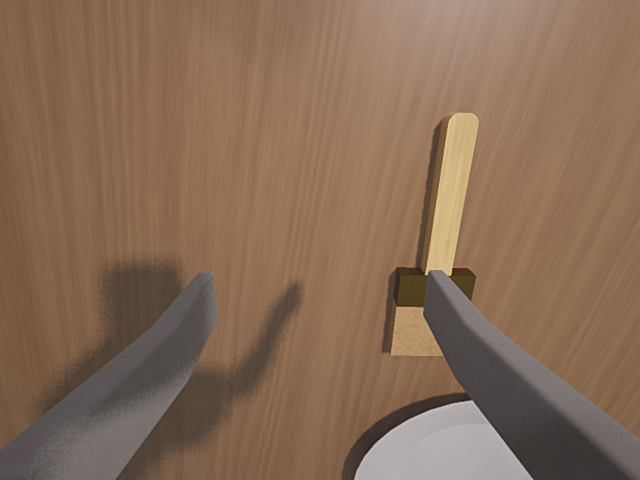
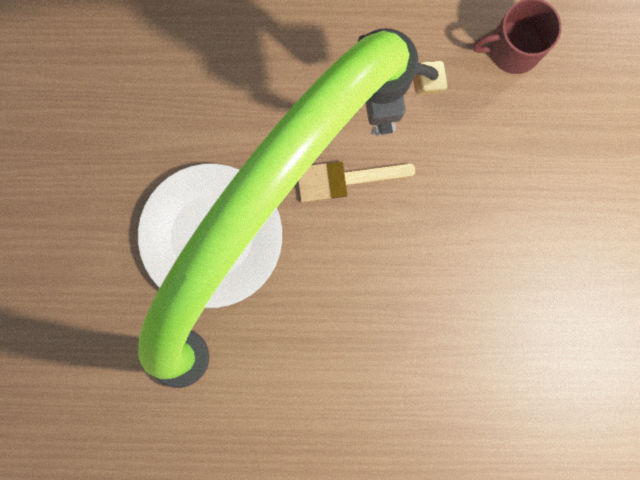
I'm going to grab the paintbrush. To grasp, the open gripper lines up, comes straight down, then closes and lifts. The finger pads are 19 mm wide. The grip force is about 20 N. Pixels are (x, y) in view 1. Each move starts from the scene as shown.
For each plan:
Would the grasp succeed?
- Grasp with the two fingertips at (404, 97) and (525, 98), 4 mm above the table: No
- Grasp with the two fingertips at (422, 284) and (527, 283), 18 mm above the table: No
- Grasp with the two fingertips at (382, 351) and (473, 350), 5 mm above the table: Yes
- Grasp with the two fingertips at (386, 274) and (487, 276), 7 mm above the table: Yes
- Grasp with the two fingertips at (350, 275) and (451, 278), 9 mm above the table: No
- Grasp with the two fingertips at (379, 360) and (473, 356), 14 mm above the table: No
